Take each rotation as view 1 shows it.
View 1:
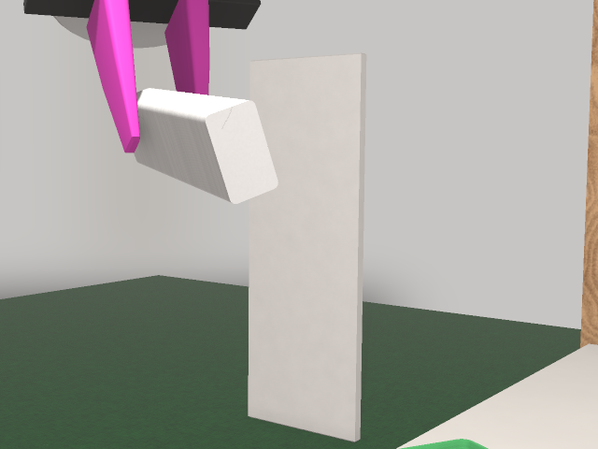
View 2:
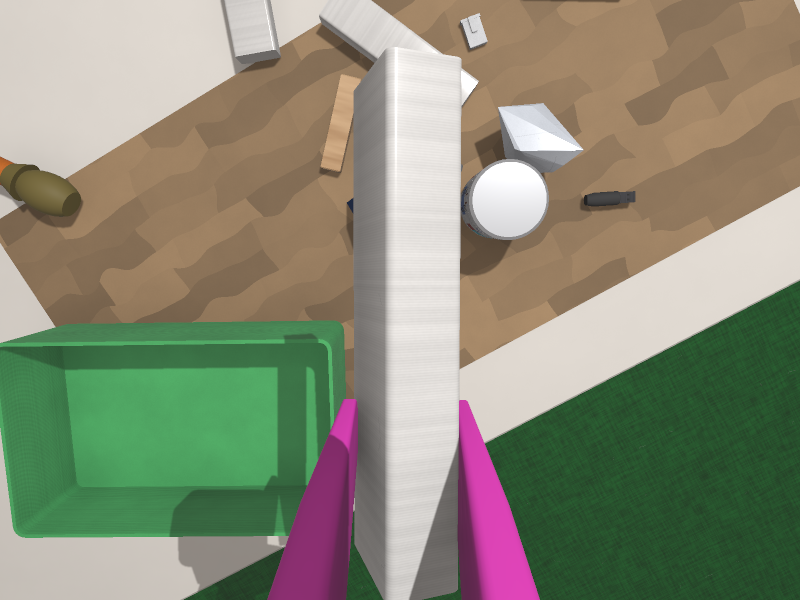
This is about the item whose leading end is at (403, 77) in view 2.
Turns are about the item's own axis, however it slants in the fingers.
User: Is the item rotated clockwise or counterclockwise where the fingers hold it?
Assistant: counterclockwise

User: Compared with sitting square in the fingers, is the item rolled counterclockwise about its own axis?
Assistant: yes
